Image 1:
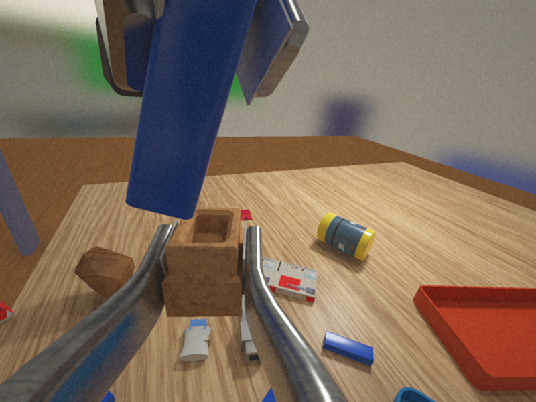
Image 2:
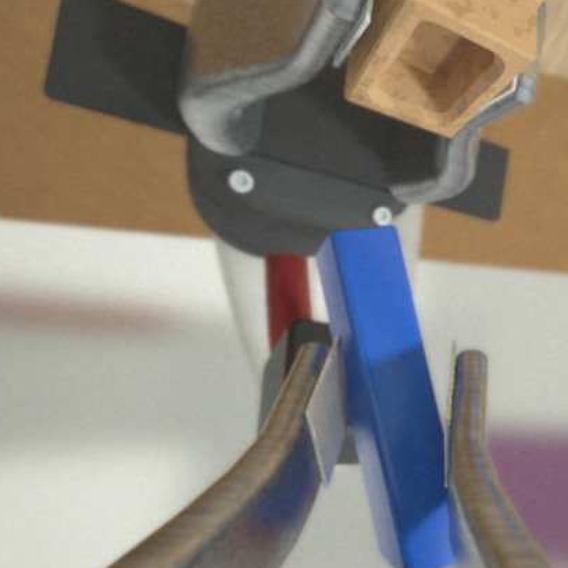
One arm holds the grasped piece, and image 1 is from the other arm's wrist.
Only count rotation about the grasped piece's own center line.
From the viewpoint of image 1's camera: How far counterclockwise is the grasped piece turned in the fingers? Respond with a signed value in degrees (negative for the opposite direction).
-26
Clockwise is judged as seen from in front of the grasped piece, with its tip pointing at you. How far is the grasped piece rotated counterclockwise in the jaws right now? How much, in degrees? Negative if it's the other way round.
26
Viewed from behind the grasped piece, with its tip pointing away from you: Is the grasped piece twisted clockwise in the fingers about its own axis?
yes
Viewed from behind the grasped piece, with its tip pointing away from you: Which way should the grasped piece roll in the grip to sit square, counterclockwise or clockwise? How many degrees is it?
26° counterclockwise
